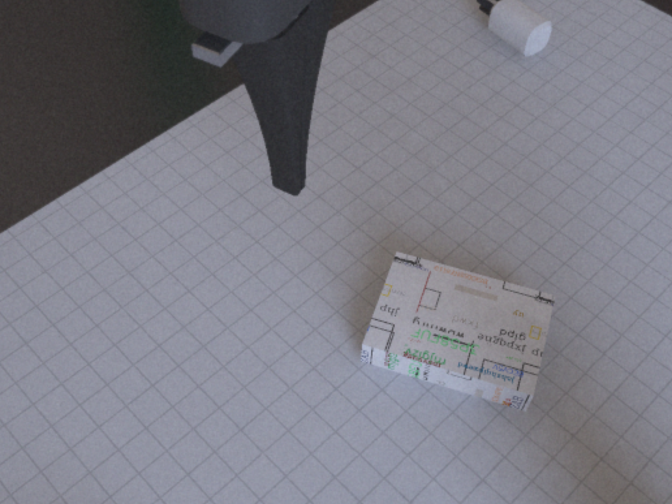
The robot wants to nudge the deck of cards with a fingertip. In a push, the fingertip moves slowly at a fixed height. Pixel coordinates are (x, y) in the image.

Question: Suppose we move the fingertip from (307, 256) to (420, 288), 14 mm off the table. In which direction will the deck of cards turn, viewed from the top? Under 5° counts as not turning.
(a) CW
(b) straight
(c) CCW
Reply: a

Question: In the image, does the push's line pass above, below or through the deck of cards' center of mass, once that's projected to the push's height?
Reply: Above it

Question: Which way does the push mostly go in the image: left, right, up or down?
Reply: right
